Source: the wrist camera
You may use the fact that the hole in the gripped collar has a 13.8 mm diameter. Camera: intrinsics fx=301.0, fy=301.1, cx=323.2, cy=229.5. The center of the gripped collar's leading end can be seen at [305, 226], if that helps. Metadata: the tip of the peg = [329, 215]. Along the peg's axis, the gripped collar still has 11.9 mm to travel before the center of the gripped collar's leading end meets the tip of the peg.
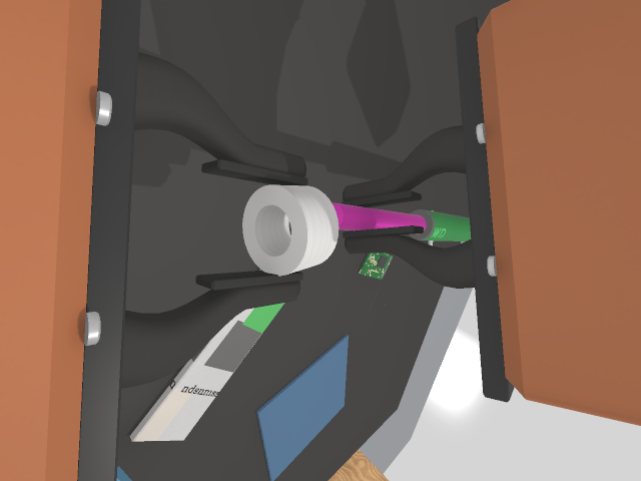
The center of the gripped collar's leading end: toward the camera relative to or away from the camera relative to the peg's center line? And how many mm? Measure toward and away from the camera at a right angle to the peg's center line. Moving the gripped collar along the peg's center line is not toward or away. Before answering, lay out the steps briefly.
Leading end at [305, 226], peg at [329, 215]
Gap along the axis ≈ 11.9 mm
Pushed straight on, it lands at [332, 227]
Its miss has a component of 4.0 px toward the camera
Scale that way ≈ 2.18 px/mm
Offset = 4.0 / 2.18 = 1.8 mm
Final answer: 1.8 mm toward
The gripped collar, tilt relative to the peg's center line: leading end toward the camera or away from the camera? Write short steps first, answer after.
If it were straight, the gripped collar would be seen about 49° from end-on
It's seen about 40° from end-on
Its tail end leans 49 - 40 = 9° toward the camera, so its leading end points away from the camera
Final answer: away
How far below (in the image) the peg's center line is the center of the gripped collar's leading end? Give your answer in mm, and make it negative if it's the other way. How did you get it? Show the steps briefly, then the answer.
Leading end at [305, 226], peg at [329, 215]
Gap along the axis ≈ 11.9 mm
Pushed straight on, it lands at [332, 227]
Its miss has a component of 11.7 px down in the image
Scale that way ≈ 3.01 px/mm
Offset = 11.7 / 3.01 = 3.9 mm
Final answer: 3.9
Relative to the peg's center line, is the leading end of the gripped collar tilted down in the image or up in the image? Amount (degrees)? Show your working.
Leading end at [305, 226]
10 mm back along its center line: [282, 229]
If it were straight, that would be at [278, 224]
The difference has a component of 4.5 px down in the image
At about 3.61 px/mm, that's 4.5 / 3.61 = 1.2 mm
Its tail end leans asin(1.2 / 10) = 7° that way, so its leading end points up in the image
Final answer: 7° up
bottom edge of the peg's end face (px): [329, 224]
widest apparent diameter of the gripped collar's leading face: 80 px
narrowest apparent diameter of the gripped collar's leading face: 61 px
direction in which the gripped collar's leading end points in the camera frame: [0.59, -0.10, 0.80]
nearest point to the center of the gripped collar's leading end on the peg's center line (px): [302, 213]
